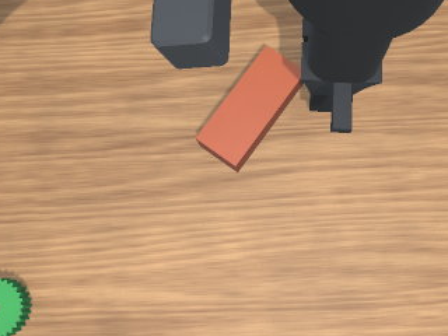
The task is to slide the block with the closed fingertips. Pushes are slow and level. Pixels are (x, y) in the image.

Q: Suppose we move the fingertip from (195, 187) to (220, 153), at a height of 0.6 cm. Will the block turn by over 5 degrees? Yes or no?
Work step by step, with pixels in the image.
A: In the image, it goes mostly up.
The center of mass is at (252, 109).
The push's line passes through the center of mass.
Pushing up, through the center of mass, slides it with almost no turn.
Answer: No
